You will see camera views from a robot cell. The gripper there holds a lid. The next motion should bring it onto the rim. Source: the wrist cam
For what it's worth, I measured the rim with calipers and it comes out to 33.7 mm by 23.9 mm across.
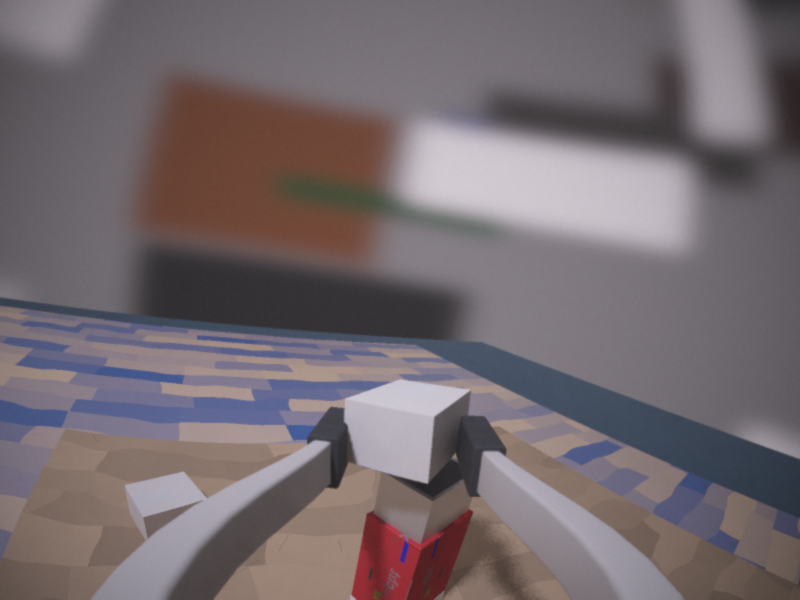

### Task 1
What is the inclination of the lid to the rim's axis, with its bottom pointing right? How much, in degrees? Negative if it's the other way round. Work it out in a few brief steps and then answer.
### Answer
Bottom at (409, 452)
20 mm back along its center line: (413, 398)
If it were straight, that would be at (420, 400)
The difference has a component of 7.6 px left
At about 3.0 px/mm, that's 7.6 / 3.0 = 2.5 mm
Its top leans asin(2.5 / 20) = 7° that way, so its bottom points right
Answer: 7
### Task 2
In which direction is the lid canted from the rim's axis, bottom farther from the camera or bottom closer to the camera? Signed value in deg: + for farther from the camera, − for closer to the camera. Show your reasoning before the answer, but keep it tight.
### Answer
If it were straight, the lid would be seen about 62° from end-on
It's seen about 67° from end-on
Its top leans 67 - 62 = 5° farther from the camera, so its bottom points closer to the camera
Answer: -5
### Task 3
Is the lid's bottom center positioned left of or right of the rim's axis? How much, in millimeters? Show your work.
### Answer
Bottom at (409, 452), rim at (433, 471)
Gap along the axis ≈ 12.3 mm
Pushed straight on, it lands at (403, 481)
Its miss has a component of 27.4 px left
Scale that way ≈ 2.68 px/mm
Offset = 27.4 / 2.68 = 10.2 mm
Answer: Left, 10.2 mm
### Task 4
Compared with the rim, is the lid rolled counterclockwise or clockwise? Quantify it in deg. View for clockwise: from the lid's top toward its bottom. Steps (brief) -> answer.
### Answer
Across its bottom, its midline runs from (373, 443) to (449, 461)
Matched to the rim, that would run from (379, 441) to (444, 464)
So it's rolled about 15° counterclockwise
Answer: Counterclockwise, 15°
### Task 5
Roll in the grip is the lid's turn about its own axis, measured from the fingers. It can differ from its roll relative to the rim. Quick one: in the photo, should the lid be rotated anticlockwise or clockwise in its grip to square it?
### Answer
It should be rotated anticlockwise in its grip.
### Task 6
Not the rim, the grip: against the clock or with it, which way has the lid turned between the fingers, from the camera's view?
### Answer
with
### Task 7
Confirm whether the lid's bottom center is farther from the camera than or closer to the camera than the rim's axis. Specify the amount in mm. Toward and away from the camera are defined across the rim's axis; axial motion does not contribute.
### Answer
Closer, 11.9 mm
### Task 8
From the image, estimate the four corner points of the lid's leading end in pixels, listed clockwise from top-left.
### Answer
(343, 460), (396, 429), (465, 442), (427, 484)
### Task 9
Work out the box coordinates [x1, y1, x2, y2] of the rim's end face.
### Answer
[381, 448, 480, 501]
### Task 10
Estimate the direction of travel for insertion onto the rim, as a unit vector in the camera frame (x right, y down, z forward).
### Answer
[-0.18, 0.98, 0.09]
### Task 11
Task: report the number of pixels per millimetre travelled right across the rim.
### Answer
2.6
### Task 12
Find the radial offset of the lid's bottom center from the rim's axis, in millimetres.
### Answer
15.6 mm
